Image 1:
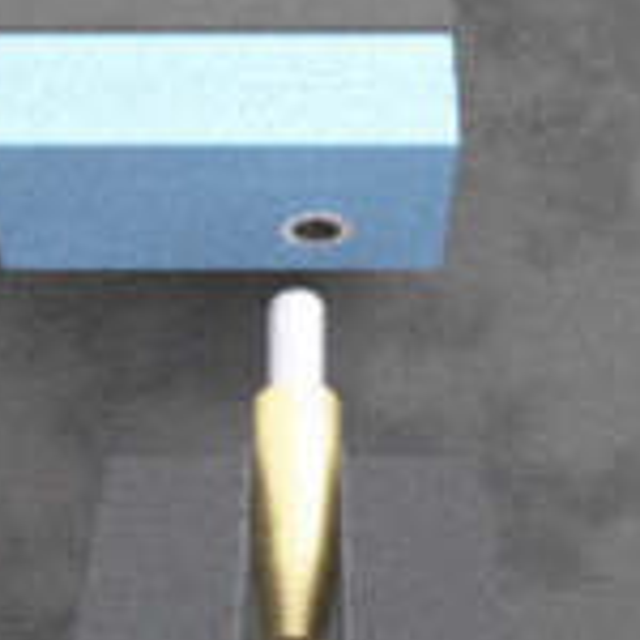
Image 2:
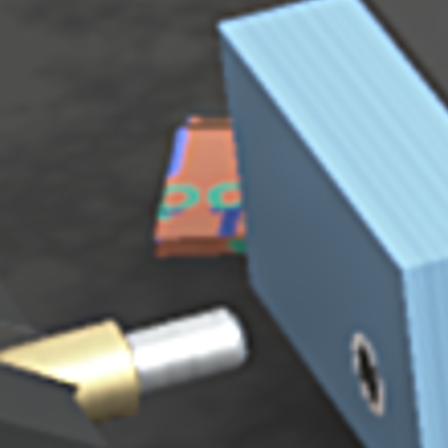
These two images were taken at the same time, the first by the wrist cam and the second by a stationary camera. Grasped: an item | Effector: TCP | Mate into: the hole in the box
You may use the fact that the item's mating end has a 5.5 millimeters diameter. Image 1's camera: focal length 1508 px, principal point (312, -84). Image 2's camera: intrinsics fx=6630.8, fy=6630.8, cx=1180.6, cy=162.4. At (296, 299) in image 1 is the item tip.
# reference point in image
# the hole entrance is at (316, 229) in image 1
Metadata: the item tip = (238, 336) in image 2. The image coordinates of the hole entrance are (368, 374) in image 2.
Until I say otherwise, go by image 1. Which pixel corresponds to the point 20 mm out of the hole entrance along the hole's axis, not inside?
(316, 404)
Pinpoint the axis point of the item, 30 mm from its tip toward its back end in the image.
(294, 605)
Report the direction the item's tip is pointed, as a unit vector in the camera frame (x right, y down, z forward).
[0.00, -0.78, 0.63]
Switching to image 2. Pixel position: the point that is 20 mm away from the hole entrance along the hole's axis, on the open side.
(160, 431)
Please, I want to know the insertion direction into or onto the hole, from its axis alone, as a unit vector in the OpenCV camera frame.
[0.90, -0.25, 0.36]
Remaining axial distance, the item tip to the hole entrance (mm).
11.2 mm
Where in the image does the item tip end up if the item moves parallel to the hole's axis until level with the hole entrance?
(354, 305)
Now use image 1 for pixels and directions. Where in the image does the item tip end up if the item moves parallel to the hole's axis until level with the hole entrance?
(297, 203)
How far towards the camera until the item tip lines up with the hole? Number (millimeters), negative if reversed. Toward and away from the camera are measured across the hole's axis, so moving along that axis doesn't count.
-6.3
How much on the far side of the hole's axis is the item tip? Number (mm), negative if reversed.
-6.3
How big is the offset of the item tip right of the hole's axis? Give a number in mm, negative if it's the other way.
-2.1
